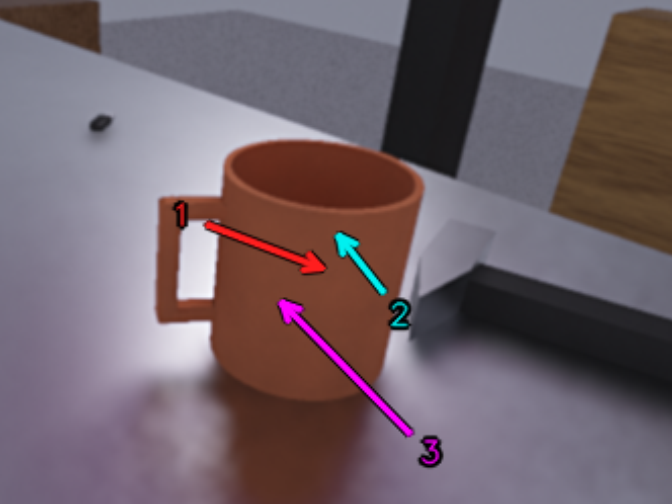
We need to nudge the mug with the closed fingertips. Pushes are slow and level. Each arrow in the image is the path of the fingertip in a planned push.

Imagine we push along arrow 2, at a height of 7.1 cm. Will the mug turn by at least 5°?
Yes.
